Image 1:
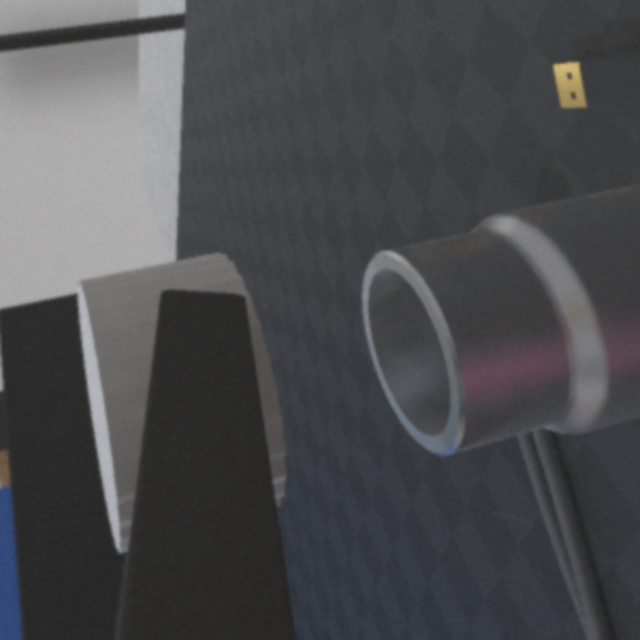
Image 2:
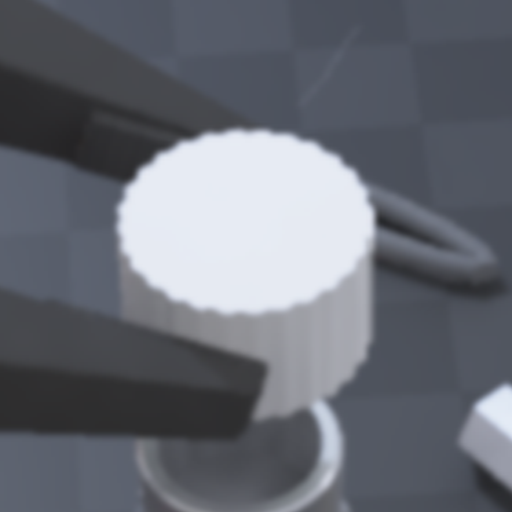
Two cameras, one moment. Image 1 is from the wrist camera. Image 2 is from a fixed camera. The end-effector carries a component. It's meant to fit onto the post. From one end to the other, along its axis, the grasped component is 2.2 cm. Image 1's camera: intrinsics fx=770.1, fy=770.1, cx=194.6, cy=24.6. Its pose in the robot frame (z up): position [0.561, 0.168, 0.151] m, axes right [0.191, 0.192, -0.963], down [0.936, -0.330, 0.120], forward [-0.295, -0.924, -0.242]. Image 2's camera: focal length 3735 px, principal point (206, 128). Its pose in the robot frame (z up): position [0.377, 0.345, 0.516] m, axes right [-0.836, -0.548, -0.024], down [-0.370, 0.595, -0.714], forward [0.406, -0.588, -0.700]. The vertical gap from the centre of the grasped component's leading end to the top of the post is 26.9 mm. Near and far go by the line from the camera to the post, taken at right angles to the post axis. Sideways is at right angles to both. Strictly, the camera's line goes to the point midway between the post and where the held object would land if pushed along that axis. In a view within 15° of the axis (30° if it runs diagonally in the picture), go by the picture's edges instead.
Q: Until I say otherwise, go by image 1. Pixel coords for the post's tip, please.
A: (405, 349)
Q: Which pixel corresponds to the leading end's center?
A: (242, 373)
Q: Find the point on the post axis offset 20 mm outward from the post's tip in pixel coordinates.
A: (287, 378)
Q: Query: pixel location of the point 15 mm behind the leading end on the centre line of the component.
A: (144, 396)
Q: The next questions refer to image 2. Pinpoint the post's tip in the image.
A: (239, 441)
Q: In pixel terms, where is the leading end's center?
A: (247, 327)
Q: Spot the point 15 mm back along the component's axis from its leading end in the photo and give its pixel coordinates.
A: (246, 254)
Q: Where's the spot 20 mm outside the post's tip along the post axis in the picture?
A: (237, 350)
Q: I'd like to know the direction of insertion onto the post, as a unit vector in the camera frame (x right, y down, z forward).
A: [0.02, 0.71, 0.70]
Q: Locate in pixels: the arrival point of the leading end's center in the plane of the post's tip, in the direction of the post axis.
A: (250, 450)
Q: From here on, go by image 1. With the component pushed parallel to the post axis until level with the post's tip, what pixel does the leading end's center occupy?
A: (403, 334)
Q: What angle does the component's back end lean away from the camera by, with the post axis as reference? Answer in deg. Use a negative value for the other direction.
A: 0
